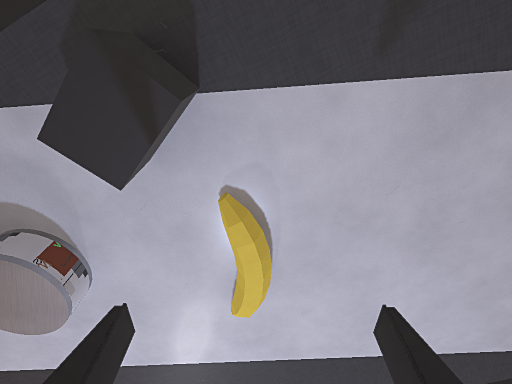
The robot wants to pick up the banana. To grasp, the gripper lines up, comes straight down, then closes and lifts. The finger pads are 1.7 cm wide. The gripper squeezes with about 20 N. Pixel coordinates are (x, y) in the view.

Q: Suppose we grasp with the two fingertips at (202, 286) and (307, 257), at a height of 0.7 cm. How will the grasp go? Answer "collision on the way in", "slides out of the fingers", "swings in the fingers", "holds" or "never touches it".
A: holds
